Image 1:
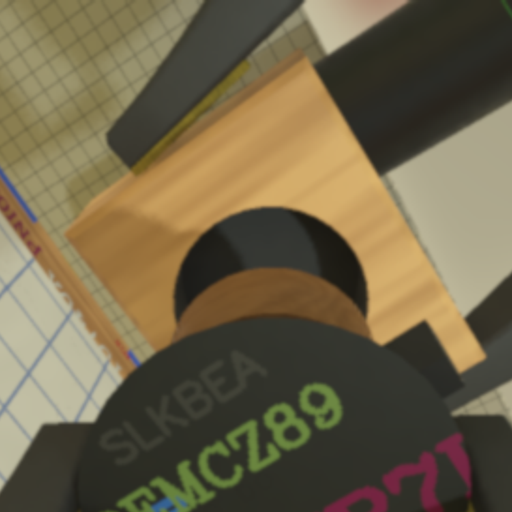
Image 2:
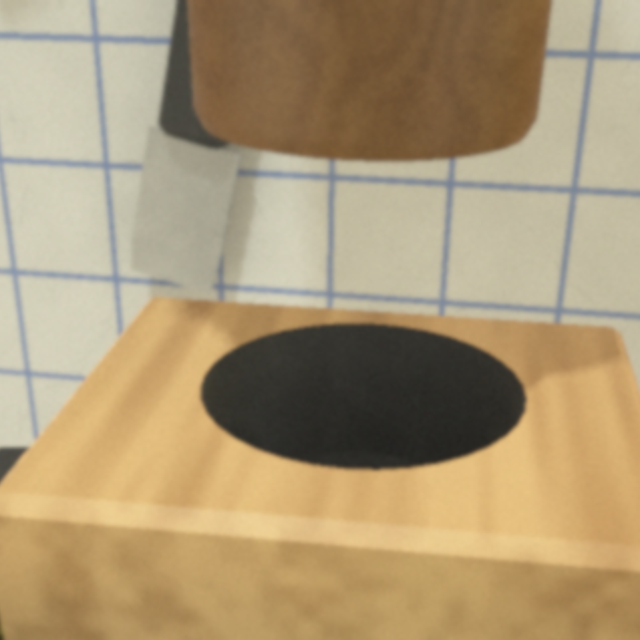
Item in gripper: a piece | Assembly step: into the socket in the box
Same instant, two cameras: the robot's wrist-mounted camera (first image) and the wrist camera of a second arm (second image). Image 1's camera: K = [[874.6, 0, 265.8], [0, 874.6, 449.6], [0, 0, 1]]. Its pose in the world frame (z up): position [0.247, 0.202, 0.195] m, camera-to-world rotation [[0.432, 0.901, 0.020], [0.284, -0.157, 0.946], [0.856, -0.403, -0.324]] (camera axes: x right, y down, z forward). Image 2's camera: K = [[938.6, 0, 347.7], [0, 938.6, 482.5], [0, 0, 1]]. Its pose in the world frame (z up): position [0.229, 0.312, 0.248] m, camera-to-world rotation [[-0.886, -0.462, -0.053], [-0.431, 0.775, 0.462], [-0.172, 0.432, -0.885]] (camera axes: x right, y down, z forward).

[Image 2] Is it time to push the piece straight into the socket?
Yes. It's lined up and straight, so slide it straight in.
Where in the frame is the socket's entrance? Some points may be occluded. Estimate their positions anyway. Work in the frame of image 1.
(270, 305)
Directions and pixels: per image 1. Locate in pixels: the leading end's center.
(272, 366)
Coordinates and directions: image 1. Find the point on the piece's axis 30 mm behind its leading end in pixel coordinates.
(273, 464)
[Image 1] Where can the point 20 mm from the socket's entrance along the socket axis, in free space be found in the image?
(271, 347)
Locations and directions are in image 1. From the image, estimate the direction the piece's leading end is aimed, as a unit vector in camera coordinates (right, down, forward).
[0.00, -0.46, 0.89]
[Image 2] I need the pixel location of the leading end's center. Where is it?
(365, 122)
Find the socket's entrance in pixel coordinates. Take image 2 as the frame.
(363, 385)
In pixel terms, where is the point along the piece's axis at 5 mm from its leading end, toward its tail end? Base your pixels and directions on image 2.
(367, 62)
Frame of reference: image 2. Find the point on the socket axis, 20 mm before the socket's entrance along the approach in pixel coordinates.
(370, 191)
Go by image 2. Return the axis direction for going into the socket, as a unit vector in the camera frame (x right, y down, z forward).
[-0.02, 0.85, 0.53]
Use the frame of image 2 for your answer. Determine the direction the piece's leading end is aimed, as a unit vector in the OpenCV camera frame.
[-0.03, 0.85, 0.53]
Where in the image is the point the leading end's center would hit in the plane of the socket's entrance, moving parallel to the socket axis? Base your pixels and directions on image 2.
(357, 383)
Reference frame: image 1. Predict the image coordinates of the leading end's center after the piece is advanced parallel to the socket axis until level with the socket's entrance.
(271, 310)
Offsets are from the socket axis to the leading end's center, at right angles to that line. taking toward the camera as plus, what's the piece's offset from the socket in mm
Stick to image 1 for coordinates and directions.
-0.8 mm
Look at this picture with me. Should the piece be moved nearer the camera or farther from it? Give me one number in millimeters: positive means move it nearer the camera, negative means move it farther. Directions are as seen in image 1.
+0.8 mm
